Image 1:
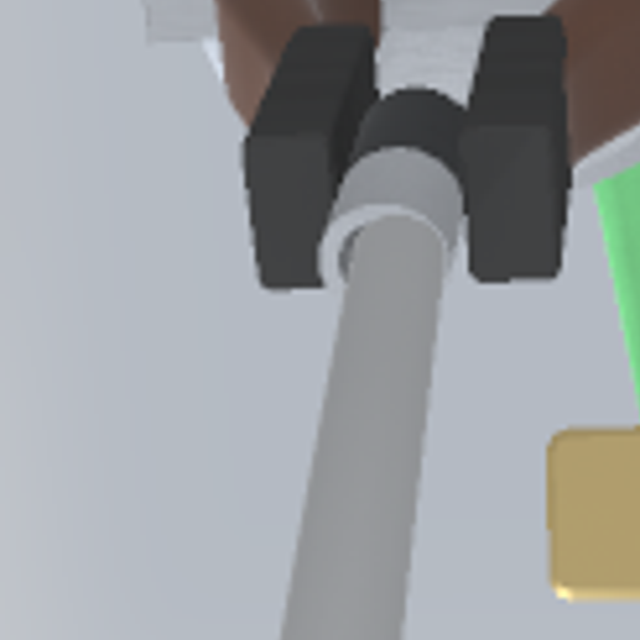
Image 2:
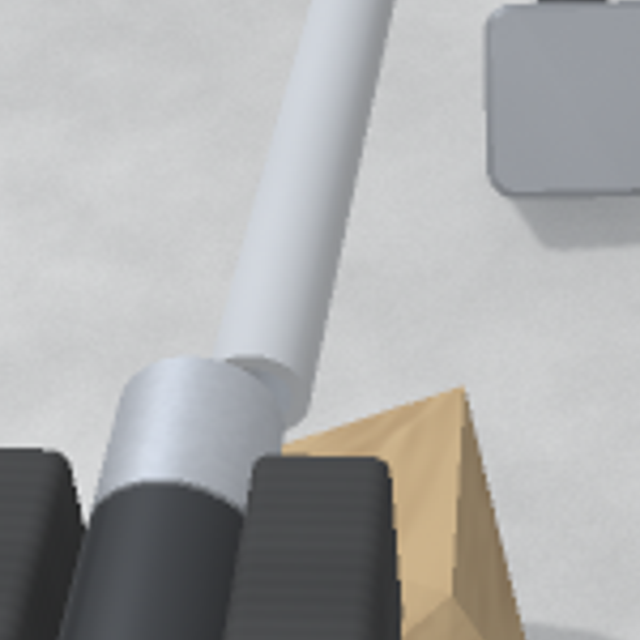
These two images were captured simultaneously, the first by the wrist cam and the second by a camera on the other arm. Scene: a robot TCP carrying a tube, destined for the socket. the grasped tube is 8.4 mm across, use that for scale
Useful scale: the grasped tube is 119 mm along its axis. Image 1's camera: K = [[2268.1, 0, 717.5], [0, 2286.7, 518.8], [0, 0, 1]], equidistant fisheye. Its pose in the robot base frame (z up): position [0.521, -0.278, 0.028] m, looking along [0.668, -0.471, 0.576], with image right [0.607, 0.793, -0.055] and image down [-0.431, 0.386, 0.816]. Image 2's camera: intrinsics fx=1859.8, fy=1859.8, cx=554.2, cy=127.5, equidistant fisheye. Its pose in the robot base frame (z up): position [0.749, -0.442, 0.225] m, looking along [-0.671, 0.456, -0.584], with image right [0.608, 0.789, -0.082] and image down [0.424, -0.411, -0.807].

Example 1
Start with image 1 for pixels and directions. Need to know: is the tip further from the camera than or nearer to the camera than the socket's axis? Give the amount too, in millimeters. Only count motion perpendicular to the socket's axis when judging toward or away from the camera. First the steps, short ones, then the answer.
Image 1: tip at [398, 256], socket at [384, 264]
Image 2: tip at [257, 395], socket at [201, 420]
Let g be the gap along the axis, d the offset away from image 1's camera, and s the offset to the right in image 1
s ≈ 1.0 mm
In image 1 it looks -0.9 mm out along the axis: 0.47 g + 0.88 d = -0.9
In image 2 it looks 2.8 mm out along the axis: 0.7 g + 0.59 d + 0.41 s = 2.8
Solving: g = 7.8 mm, d = -5.2 mm
=> 5.2 mm nearer
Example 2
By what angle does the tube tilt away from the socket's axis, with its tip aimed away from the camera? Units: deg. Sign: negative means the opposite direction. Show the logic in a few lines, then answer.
Tip at [398, 256]
50 mm back along its center line: [347, 592]
If it were straight, that would be at [316, 580]
The difference has a component of 4.5 px further from the camera
At about 11.49 px/mm, that's 4.5 / 11.49 = 0.4 mm
Its tail end leans asin(0.4 / 50) = 0° that way
=> 0
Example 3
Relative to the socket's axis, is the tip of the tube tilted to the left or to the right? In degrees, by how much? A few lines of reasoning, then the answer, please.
Tip at [398, 256]
50 mm back along its center line: [347, 592]
If it were straight, that would be at [316, 580]
The difference has a component of 33.5 px to the right
At about 14.09 px/mm, that's 33.5 / 14.09 = 2.4 mm
Its tail end leans asin(2.4 / 50) = 3° that way, so its tip points to the left
=> 3° left
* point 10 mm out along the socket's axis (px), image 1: [371, 315]
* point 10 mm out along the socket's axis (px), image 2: [220, 332]
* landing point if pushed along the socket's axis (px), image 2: [244, 466]
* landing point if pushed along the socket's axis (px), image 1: [409, 217]
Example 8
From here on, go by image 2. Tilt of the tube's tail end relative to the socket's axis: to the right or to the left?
right
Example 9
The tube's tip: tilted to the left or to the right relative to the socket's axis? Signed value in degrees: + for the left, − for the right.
2
